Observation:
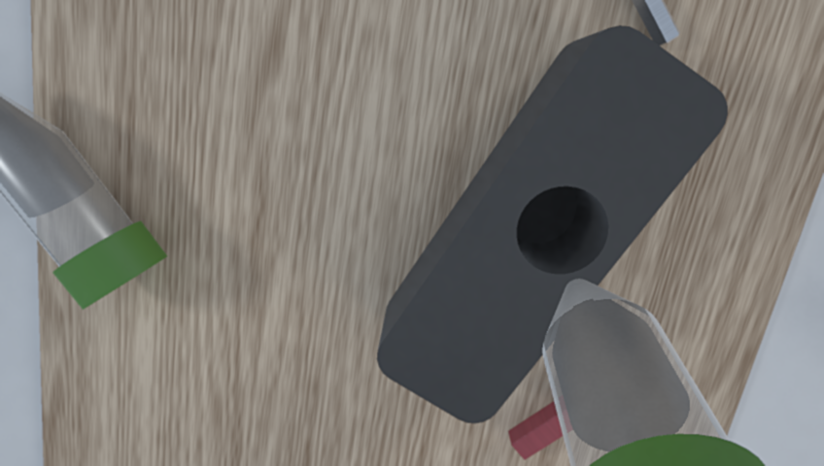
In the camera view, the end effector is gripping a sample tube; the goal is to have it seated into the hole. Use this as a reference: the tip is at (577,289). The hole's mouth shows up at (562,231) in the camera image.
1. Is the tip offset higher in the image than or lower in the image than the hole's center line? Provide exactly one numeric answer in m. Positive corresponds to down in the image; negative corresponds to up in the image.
+0.0105

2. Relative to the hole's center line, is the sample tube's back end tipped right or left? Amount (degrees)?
Left, 1 deg

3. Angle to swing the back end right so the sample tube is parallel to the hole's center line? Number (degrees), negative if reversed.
+1

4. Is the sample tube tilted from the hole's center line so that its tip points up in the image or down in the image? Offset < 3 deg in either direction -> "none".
Up

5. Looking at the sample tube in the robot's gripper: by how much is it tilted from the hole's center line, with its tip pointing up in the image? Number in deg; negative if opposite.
+12
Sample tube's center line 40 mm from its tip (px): (628,410)
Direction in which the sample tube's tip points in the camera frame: [0.05, -0.46, 0.89]

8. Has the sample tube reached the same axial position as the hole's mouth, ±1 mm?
No
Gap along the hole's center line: 0.0177 m
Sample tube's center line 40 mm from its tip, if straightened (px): (639,370)
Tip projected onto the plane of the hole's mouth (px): (560,266)
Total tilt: 13 deg
